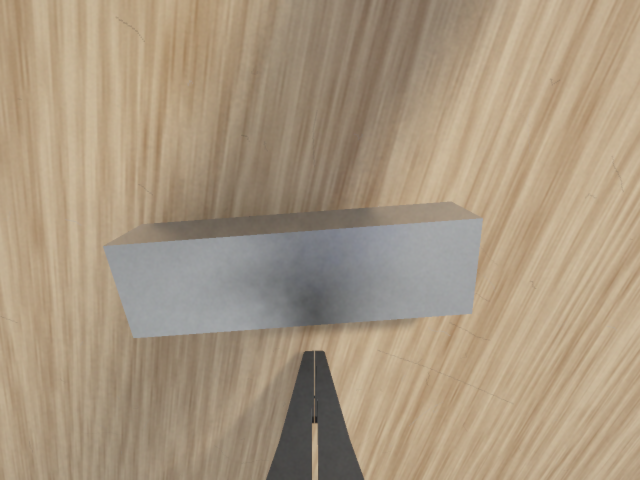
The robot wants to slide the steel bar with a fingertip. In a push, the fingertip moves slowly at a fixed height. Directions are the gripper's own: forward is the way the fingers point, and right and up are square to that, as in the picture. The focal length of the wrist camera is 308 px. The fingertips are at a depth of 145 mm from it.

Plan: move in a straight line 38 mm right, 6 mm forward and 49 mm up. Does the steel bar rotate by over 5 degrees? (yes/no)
yes

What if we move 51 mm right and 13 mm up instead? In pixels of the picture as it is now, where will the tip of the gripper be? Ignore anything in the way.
(426, 331)
